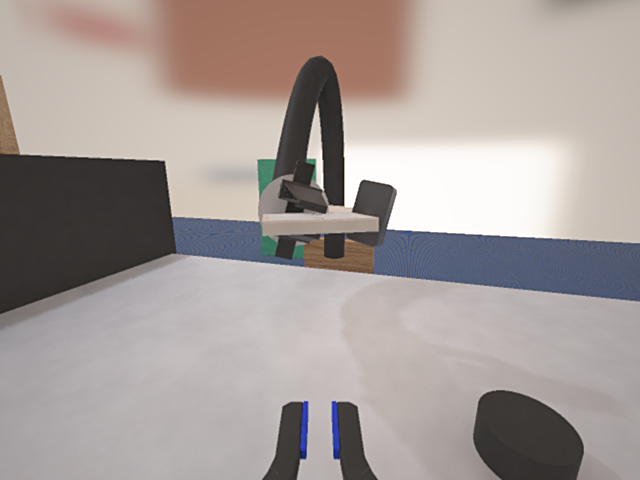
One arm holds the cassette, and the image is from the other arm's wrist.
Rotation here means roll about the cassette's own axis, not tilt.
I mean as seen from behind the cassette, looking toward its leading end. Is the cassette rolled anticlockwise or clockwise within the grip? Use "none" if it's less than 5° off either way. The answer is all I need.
Clockwise
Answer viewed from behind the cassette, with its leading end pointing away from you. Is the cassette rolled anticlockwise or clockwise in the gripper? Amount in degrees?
Clockwise, 15°
